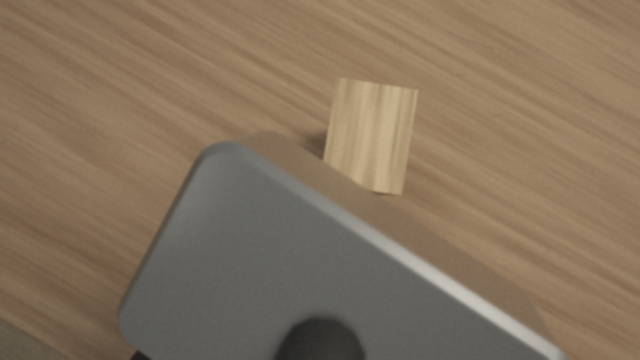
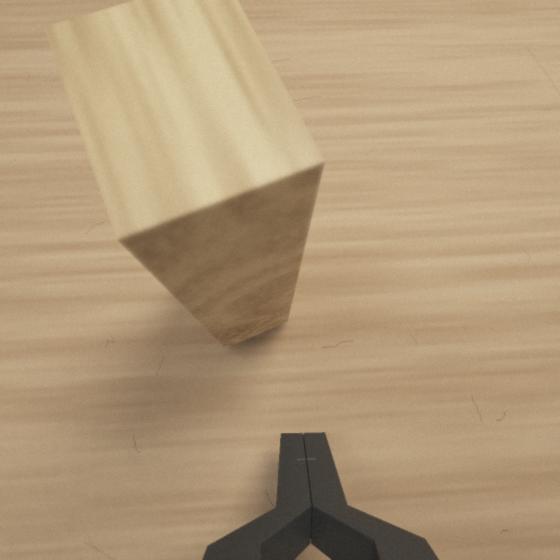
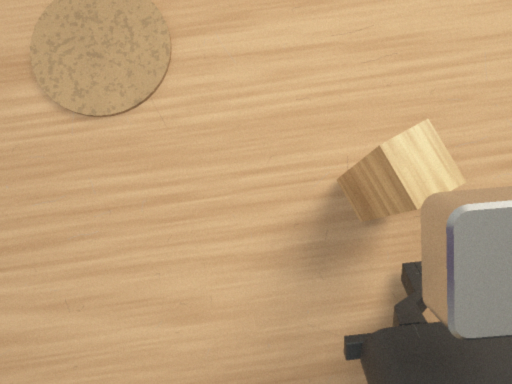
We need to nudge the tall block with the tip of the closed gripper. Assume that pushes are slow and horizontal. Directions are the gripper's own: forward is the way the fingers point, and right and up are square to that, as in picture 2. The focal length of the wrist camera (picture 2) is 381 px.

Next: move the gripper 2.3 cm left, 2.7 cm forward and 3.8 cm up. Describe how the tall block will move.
It slides, and turns clockwise by about 25° (seen from above).

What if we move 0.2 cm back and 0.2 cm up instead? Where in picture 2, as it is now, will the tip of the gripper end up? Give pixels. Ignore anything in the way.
[303, 447]

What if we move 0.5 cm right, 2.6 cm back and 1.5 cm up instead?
[334, 480]
